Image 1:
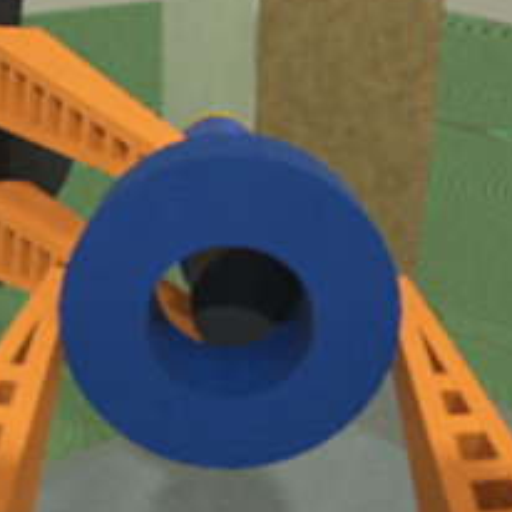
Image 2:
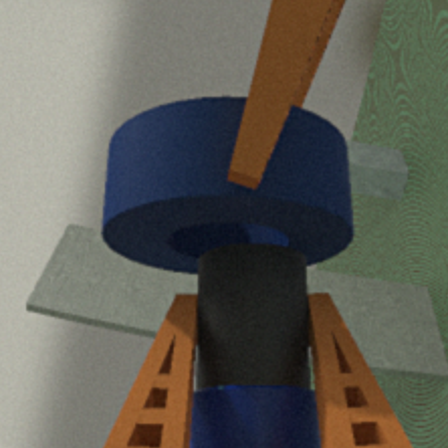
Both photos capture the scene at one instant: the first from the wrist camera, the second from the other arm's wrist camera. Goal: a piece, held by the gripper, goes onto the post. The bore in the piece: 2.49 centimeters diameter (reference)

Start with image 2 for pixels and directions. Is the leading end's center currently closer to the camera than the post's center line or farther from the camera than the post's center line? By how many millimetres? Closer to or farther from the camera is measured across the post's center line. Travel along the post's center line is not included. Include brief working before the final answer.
Image 2: leading end at [227, 243], post at [252, 262]
Image 1: leading end at [228, 280], post at [254, 305]
Let g be the gap along the axis, d the offset away from image 2's camera, and s the offset to the right in image 2
s ≈ -5.1 mm
In image 2 it looks 3.9 mm out along the axis: 0.94 g - 0.34 d - 0.01 s = 3.9
In image 1 it looks -3.2 mm across the axis (right is positive): 0.94 d - 0.35 s = -3.2
Solving: g = 2.2 mm, d = -5.3 mm
=> 5.3 mm closer
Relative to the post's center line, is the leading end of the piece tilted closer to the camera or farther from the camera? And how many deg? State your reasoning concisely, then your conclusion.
Leading end at [227, 243]
10 mm back along its center line: [227, 197]
If it were straight, that would be at [228, 198]
The difference has a component of 1.1 px closer to the camera
At about 2.04 px/mm, that's 1.1 / 2.04 = 0.5 mm
Its rear end leans asin(0.5 / 10) = 3° that way, so its leading end points farther from the camera
=> 3 degrees farther
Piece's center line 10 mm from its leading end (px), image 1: [229, 302]
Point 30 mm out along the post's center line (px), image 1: [275, 385]
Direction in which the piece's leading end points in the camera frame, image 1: [0.01, -0.11, 0.99]
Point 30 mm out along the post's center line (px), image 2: [251, 138]
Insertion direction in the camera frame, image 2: [0.00, 0.87, -0.49]
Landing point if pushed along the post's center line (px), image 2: [227, 253]
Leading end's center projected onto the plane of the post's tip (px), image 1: [228, 275]
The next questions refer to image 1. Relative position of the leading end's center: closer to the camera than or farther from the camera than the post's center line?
Closer
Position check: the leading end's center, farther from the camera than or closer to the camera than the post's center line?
Closer
